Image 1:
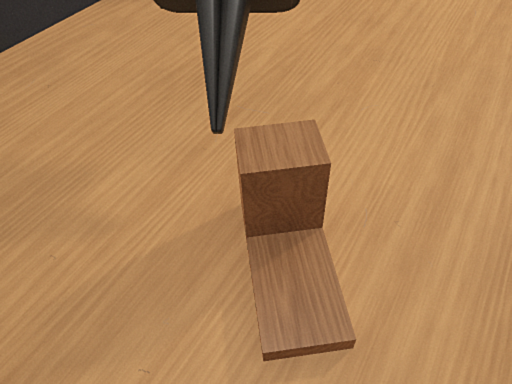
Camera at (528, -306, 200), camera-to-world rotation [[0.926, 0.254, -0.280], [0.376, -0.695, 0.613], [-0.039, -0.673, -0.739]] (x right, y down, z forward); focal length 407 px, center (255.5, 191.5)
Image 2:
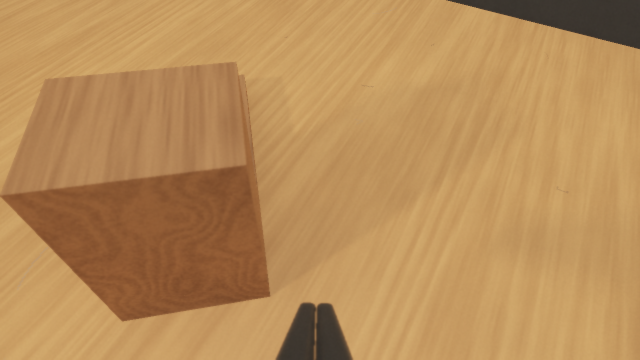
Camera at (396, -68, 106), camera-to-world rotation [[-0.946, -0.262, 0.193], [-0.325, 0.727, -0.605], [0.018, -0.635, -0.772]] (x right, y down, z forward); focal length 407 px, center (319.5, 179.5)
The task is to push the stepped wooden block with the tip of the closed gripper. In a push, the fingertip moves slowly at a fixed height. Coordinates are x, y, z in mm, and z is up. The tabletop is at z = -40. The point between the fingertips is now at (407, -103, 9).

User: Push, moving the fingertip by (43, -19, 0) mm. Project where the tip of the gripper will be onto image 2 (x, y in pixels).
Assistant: (198, 210)

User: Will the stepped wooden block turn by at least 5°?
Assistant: No.

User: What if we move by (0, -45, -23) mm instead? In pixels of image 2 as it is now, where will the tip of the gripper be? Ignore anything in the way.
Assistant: (357, 224)

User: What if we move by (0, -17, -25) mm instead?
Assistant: (332, 297)

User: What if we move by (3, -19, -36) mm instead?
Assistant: (325, 303)

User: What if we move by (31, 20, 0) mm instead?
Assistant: (158, 357)
